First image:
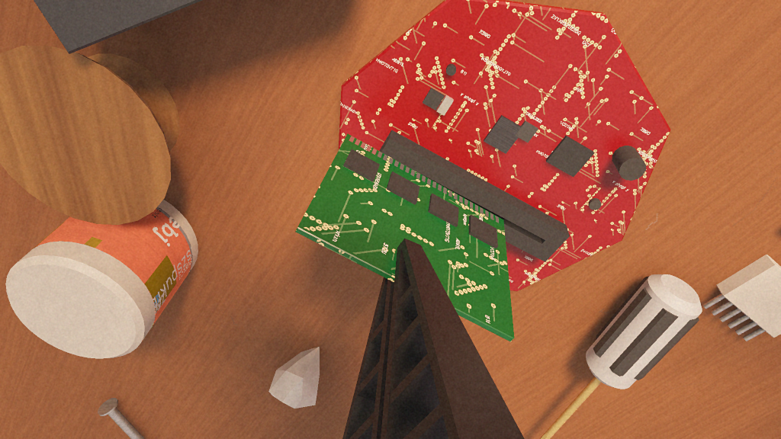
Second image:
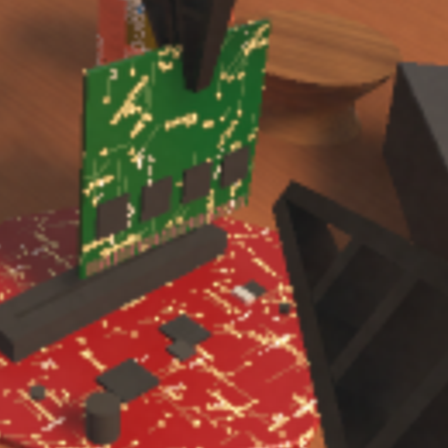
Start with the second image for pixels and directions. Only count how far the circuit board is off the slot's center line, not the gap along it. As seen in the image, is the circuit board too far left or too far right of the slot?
Too far right
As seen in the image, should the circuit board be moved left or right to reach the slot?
Left
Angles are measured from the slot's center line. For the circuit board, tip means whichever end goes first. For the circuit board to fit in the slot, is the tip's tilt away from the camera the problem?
No
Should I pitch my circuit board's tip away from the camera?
Yes.
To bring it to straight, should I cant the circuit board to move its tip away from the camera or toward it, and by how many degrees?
Tip away from the camera, 2°
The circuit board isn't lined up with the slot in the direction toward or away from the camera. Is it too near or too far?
Too far
